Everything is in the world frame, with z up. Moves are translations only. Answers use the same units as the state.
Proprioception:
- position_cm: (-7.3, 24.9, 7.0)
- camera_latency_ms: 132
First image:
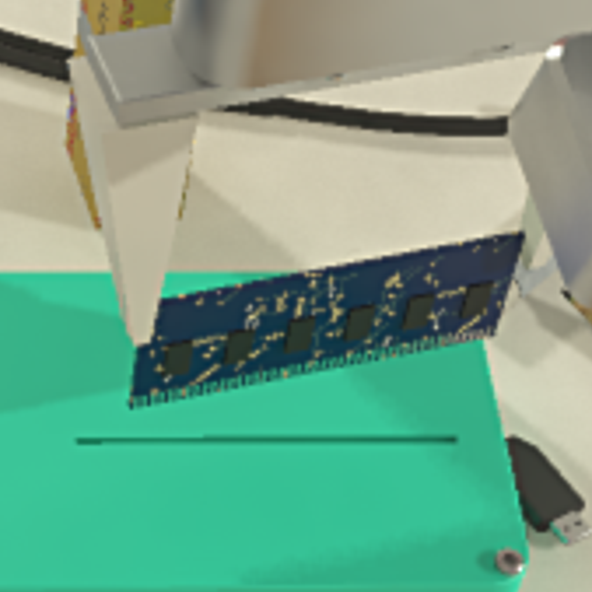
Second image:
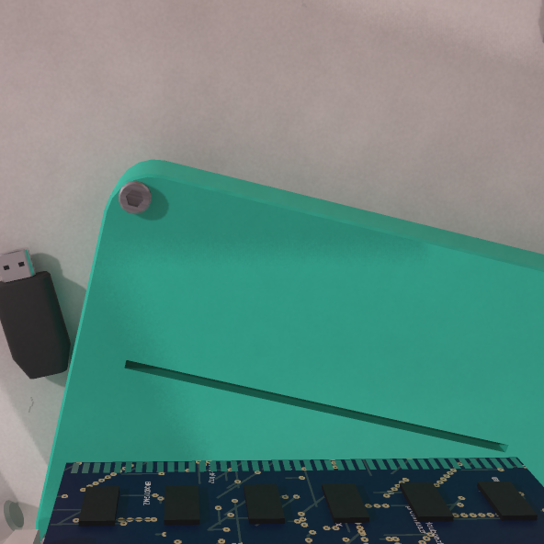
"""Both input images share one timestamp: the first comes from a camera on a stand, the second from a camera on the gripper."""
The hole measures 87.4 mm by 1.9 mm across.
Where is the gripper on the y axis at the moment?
24.9
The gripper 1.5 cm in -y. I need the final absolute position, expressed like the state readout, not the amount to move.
(-7.3, 23.4, 7.0)
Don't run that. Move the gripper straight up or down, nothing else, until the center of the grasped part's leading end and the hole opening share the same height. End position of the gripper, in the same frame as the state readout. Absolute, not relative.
(-7.3, 24.9, 5.1)
